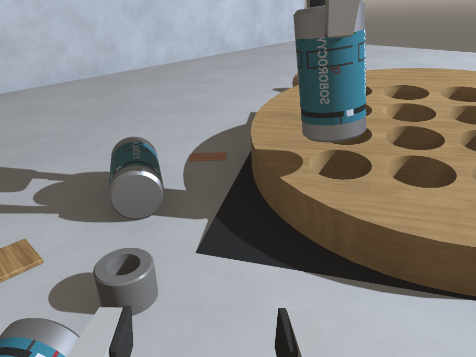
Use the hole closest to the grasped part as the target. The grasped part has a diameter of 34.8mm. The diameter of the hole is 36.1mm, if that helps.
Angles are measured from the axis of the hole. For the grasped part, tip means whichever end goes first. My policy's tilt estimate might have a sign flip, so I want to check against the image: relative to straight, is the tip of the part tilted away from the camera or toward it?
The tip is tilted toward the camera.
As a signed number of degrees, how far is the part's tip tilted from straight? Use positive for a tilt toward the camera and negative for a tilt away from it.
+7.0°
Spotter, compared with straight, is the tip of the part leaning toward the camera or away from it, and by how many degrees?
Toward the camera, 7.0°
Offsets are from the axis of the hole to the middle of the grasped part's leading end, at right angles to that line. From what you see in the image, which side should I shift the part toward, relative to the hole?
The right
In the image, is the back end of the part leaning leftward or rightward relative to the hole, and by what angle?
Leftward, 6.7°
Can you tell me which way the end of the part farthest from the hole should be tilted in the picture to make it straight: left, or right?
Right
